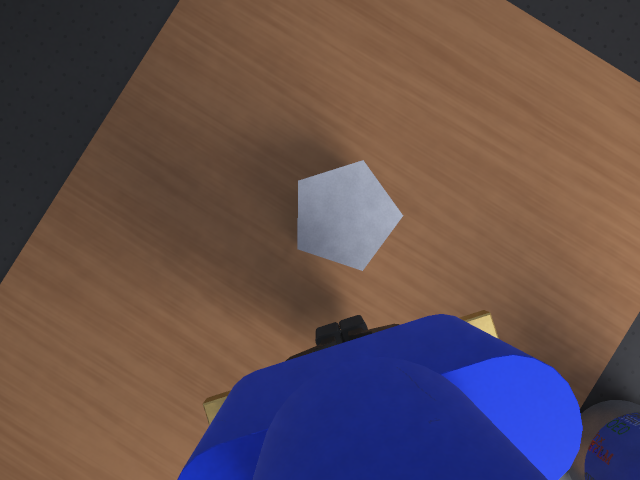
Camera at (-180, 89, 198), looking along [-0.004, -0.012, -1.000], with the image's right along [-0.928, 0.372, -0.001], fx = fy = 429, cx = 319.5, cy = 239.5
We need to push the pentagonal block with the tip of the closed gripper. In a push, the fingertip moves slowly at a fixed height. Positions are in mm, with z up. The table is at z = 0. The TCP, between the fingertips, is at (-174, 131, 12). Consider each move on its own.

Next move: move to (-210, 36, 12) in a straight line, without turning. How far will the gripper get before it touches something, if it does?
About 21 mm

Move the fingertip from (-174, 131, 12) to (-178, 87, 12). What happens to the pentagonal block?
It slides, and turns clockwise by about 20° (seen from above).

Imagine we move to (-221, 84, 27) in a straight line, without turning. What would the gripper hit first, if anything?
The pentagonal block

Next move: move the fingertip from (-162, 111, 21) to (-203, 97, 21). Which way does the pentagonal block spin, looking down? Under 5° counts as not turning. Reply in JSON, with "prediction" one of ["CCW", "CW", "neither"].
{"prediction": "CCW"}

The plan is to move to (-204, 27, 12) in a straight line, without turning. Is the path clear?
No

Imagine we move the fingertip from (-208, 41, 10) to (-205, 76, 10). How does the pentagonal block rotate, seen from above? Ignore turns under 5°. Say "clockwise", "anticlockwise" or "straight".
clockwise
